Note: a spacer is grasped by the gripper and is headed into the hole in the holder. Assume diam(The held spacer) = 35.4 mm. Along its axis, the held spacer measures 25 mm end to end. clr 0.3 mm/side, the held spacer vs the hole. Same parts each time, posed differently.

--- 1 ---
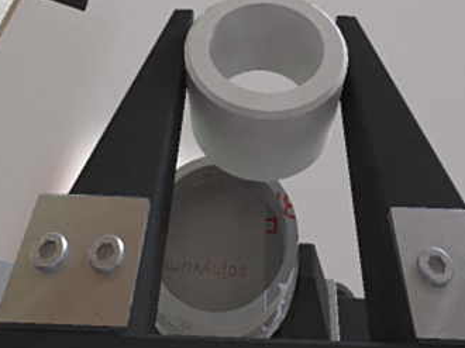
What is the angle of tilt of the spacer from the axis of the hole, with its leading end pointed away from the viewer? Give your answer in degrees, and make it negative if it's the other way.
0

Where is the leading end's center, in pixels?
(261,111)

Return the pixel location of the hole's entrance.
(219,229)

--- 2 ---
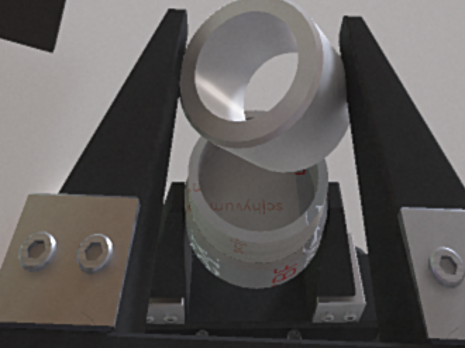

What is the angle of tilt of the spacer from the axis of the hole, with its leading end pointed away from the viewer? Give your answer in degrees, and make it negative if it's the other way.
+24

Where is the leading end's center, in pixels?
(287,98)

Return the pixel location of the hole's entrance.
(258,168)

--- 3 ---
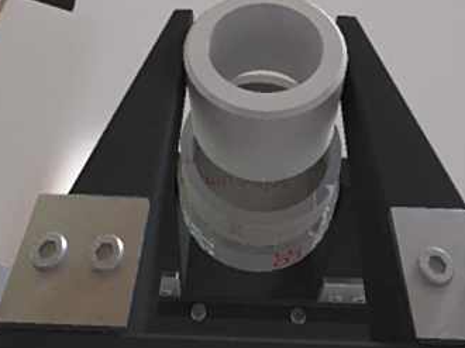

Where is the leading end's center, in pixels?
(263,111)

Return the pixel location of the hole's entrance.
(261,140)

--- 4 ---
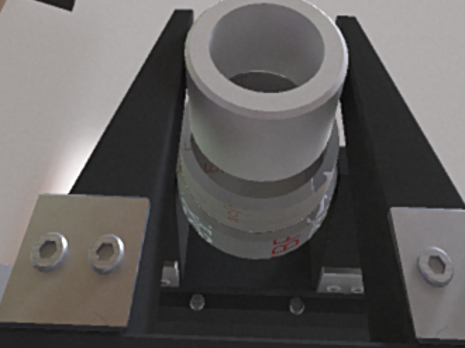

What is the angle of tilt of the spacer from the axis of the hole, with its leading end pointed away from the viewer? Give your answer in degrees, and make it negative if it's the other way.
0

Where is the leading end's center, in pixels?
(260,111)

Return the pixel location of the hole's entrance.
(259,128)

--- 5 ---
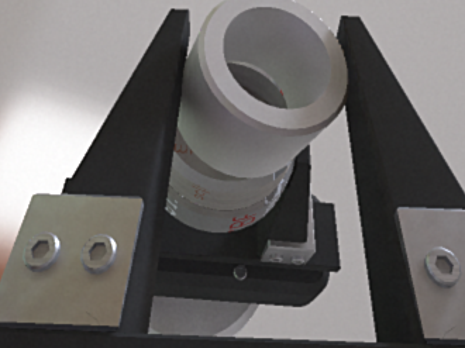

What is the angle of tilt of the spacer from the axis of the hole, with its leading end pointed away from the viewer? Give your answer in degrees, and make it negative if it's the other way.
+2

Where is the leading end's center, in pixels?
(242,105)

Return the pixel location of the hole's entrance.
(229,116)

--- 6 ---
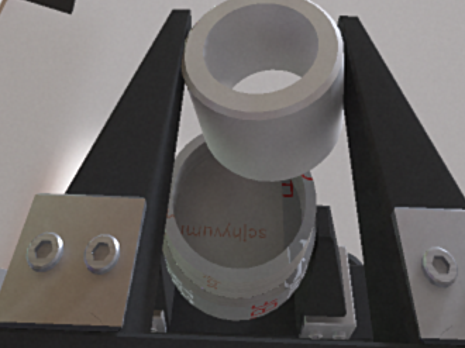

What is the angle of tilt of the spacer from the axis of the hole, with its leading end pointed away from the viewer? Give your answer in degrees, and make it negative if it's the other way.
+1

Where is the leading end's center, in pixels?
(271,111)

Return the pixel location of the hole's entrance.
(239,193)

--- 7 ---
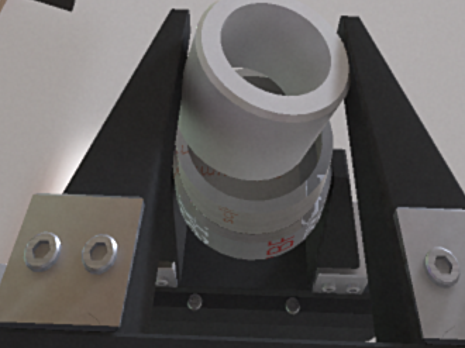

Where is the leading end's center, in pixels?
(245,109)

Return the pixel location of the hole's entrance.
(254,131)
